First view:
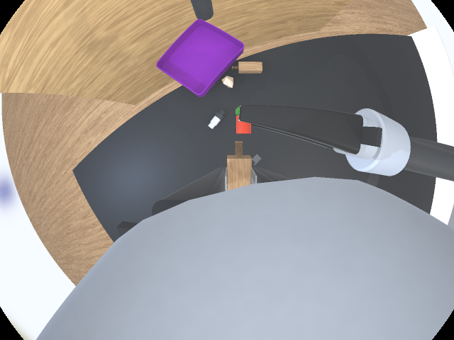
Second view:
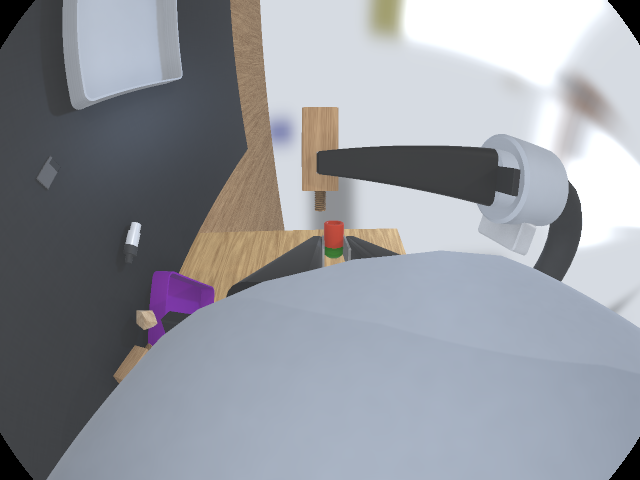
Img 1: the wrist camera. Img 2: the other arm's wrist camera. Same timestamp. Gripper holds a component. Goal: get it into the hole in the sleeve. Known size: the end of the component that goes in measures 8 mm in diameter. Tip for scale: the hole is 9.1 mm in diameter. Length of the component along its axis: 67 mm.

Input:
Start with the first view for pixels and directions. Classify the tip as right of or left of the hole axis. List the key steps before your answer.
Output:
Tip at (238, 141), hole at (243, 133)
Gap along the axis ≈ 7.8 mm
Pushed straight in, it lands at (238, 133)
Its miss has a component of 4.8 px left
Scale that way ≈ 1.08 px/mm
Offset = 4.8 / 1.08 = 4.4 mm
=> Left
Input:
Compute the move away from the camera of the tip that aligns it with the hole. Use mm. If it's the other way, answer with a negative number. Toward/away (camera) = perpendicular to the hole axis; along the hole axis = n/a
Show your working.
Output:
The first view: tip at (238, 141), hole at (243, 133)
The second view: tip at (320, 210), hole at (334, 222)
Let g be the gap along the axis, d the offset away from the first view's camera, and s the offset to the right in the first view
s ≈ -4.5 mm
In the first view it looks 7.7 mm out along the axis: 1.0 g - 0.01 d = 7.7
In the second view it looks -9.4 mm across the axis (right is positive): -0.99 d + 0.13 s = -9.4
Solving: g = 7.8 mm, d = 8.9 mm
=> -8.9
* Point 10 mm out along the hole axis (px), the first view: (243, 144)
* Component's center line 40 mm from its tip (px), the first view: (238, 181)
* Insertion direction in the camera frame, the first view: [-0.01, -0.97, -0.23]
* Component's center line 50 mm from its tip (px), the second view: (320, 135)
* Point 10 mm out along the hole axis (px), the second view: (334, 208)
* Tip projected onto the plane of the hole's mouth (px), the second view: (320, 221)
